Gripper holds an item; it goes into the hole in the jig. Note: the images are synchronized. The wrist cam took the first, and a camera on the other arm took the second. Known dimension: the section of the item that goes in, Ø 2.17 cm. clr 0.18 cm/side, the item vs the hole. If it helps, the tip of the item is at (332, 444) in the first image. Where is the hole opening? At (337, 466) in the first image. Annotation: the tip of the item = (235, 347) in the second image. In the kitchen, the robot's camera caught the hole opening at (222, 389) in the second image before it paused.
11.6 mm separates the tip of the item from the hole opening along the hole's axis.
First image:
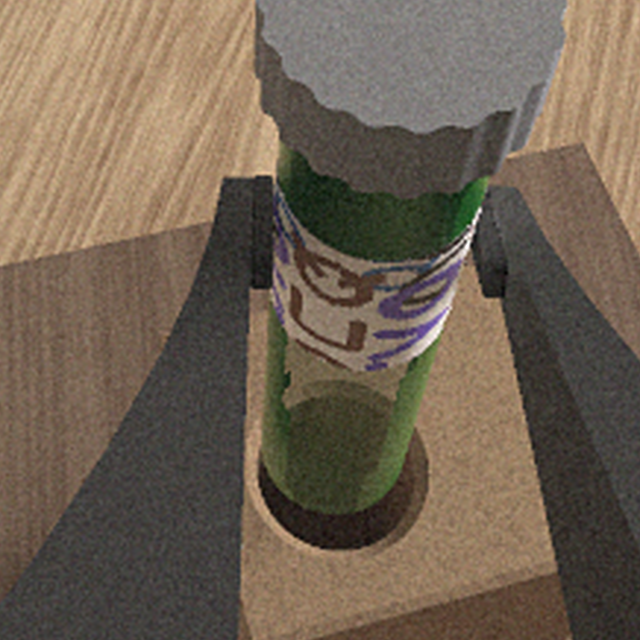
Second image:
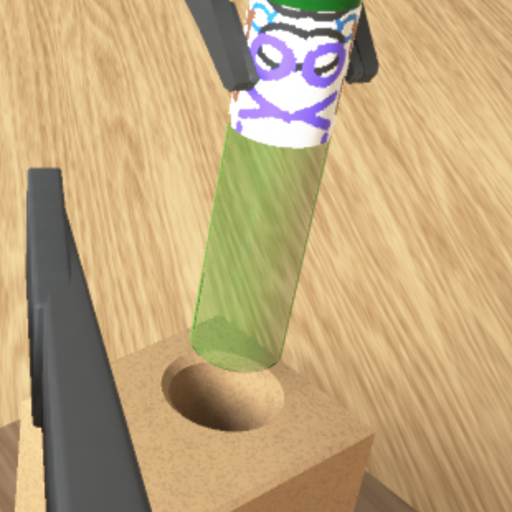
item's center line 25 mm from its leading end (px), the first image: (343, 383)
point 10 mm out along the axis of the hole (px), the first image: (344, 441)
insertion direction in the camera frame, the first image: [-0.05, 0.63, 0.78]
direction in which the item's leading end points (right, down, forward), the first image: [0.00, 0.58, 0.81]
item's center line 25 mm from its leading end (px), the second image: (253, 257)
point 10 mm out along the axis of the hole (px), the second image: (228, 357)
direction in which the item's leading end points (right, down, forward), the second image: [-0.06, 0.86, 0.51]
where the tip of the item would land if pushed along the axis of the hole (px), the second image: (228, 385)
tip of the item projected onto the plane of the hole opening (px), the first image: (324, 472)

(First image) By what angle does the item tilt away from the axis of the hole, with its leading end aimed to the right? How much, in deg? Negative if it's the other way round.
2

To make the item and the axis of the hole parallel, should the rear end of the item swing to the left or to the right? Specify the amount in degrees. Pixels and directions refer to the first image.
right, 2°

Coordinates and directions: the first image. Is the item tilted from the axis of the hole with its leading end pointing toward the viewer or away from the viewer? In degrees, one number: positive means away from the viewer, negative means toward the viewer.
4

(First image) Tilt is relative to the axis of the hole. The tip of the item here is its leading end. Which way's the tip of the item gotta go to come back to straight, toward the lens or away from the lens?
Toward

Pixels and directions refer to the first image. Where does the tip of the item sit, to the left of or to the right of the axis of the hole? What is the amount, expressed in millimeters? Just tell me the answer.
left, 1.6 mm

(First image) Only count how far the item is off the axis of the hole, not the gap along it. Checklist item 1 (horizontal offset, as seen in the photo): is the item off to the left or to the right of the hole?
Left

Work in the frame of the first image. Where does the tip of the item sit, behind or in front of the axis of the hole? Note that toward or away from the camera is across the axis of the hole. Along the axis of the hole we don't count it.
in front

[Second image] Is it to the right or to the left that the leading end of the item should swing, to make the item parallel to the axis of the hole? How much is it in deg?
right, 1°
